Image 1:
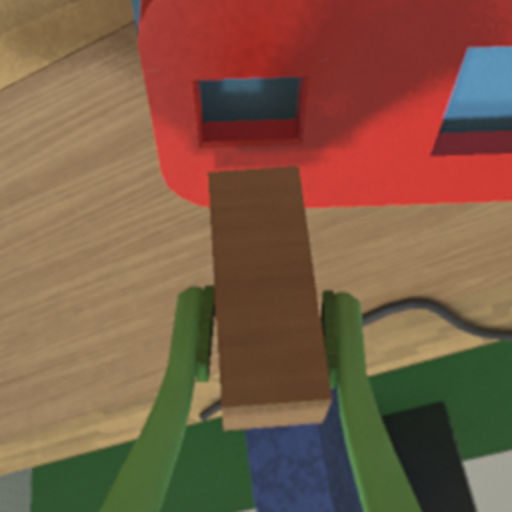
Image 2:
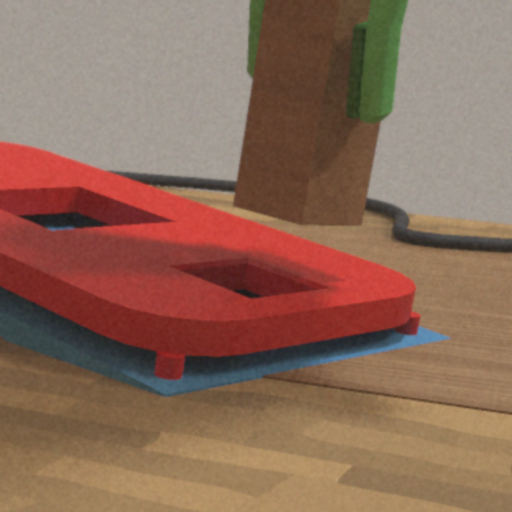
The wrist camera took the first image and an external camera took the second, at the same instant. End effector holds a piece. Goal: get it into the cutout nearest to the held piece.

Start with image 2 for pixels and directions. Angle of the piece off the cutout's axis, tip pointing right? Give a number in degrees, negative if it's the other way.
0

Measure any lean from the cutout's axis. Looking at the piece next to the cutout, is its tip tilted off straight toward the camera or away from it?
Its tip is tilted off toward the camera.

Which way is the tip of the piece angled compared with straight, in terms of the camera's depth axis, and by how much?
Toward the camera, 4°

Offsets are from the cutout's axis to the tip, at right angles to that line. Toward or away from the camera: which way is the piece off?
Away from the camera

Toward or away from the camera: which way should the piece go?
Toward the camera

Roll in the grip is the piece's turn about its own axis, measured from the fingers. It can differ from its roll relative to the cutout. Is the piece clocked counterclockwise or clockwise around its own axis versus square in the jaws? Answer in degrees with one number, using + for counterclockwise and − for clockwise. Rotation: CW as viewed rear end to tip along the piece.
-1
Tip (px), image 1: [253, 190]
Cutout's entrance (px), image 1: [250, 114]
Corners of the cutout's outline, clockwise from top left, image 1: [197, 83], [304, 79], [298, 142], [202, 145]
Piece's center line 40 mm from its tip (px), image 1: [271, 377]
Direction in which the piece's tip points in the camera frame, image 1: [-0.07, -0.84, 0.54]
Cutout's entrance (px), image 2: [249, 276]
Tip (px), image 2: [297, 216]
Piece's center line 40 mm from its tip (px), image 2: [331, 16]
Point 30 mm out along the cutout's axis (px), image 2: [272, 129]
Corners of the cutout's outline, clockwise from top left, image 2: [174, 266], [248, 259], [324, 287], [250, 296]
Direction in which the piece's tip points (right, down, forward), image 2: [-0.15, 0.95, 0.26]
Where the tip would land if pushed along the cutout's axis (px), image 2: [287, 272]
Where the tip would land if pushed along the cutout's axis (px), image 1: [250, 145]
